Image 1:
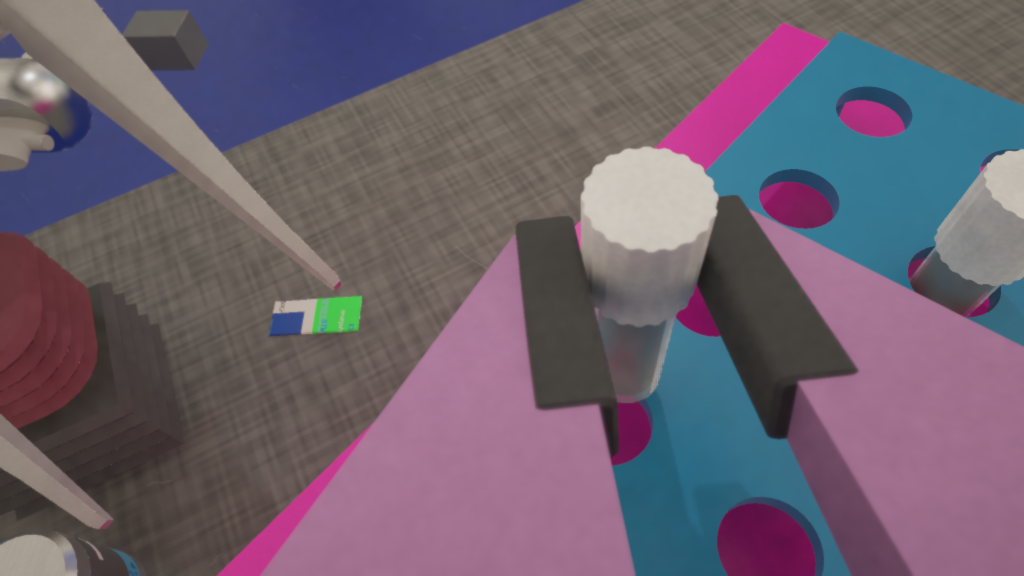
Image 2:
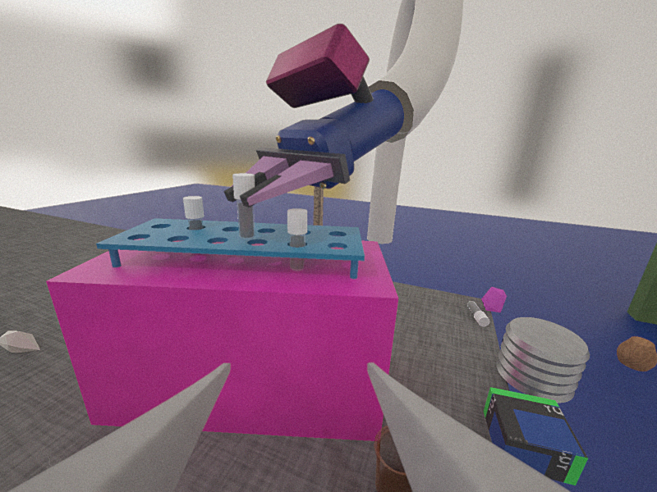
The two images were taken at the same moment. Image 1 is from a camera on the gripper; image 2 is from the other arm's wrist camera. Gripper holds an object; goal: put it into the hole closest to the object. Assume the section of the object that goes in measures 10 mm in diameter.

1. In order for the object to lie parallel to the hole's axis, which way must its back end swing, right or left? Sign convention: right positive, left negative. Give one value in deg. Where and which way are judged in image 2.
0
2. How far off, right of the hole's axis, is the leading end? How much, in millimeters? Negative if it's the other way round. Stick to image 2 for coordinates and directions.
-6.3
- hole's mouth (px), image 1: [607, 420]
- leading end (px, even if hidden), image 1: [624, 373]
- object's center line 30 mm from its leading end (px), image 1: [640, 255]
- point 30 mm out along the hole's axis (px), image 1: [616, 321]
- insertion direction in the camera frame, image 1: [0.09, 0.52, 0.85]
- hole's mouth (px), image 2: [257, 242]
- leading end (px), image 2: [247, 237]
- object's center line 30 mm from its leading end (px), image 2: [244, 190]
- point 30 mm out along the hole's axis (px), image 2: [255, 196]
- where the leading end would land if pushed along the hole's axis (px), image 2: [247, 242]
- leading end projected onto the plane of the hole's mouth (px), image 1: [622, 383]
